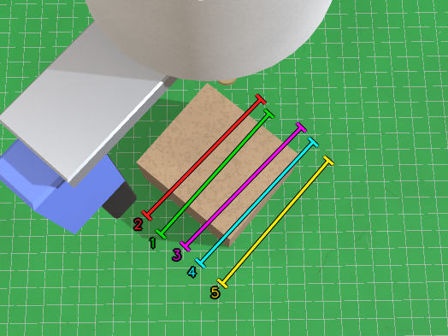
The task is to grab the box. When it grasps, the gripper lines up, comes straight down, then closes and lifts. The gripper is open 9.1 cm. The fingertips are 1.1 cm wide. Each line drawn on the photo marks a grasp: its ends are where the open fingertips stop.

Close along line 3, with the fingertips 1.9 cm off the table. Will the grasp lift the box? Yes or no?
Yes
